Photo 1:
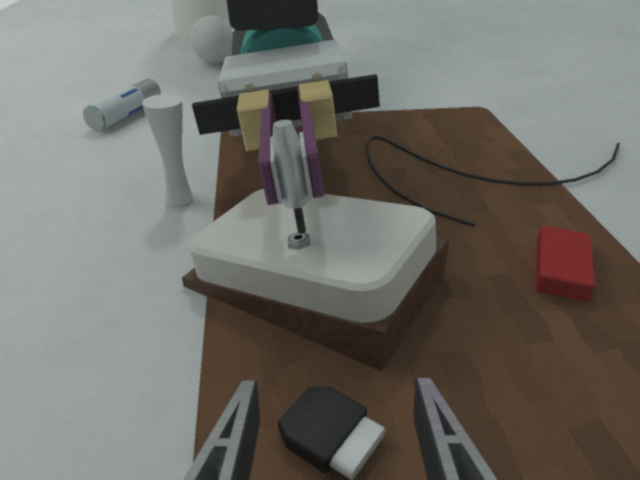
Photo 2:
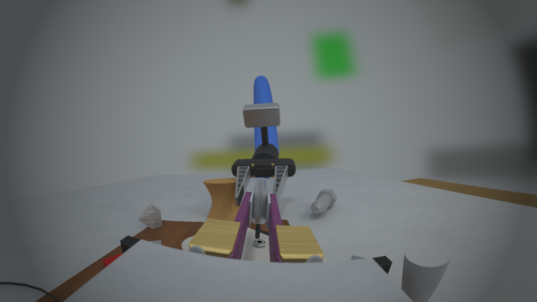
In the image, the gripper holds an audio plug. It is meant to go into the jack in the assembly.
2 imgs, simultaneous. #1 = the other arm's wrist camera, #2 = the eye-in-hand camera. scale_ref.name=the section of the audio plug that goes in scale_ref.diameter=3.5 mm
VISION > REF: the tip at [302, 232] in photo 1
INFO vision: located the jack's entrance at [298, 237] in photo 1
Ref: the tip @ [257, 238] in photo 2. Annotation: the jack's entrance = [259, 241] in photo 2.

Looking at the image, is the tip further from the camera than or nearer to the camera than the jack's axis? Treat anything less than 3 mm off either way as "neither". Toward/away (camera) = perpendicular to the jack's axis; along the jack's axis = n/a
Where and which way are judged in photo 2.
neither
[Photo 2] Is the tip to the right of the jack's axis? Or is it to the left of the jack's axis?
Left
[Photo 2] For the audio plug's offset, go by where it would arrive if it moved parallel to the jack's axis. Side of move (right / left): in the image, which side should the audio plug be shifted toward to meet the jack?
Right
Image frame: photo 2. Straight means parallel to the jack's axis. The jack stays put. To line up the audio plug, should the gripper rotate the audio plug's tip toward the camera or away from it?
Rotate the tip 2° away from the camera.
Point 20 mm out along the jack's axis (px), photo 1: [290, 193]
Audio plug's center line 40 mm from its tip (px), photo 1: [285, 139]
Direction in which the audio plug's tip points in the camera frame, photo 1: [0.13, 0.83, 0.54]
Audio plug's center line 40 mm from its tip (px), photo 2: [261, 187]
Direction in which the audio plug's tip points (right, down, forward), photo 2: [-0.08, 1.00, 0.03]
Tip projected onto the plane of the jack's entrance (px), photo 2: [257, 240]
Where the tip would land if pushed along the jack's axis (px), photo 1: [303, 237]
